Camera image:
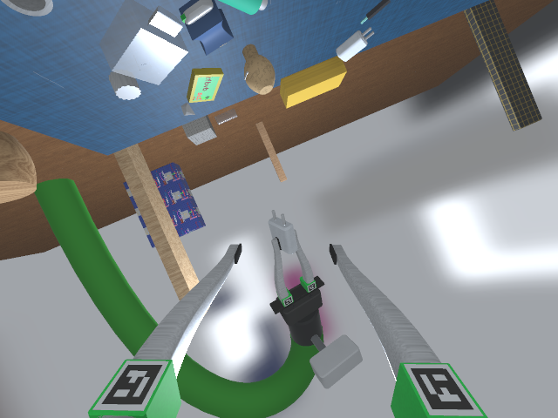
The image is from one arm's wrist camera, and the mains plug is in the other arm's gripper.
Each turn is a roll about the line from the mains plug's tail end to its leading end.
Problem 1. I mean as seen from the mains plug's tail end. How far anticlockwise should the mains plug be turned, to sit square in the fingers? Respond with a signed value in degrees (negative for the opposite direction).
14

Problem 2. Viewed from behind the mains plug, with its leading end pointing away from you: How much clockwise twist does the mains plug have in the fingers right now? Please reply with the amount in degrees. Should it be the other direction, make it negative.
14

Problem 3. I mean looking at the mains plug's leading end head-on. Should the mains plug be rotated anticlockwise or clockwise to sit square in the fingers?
clockwise
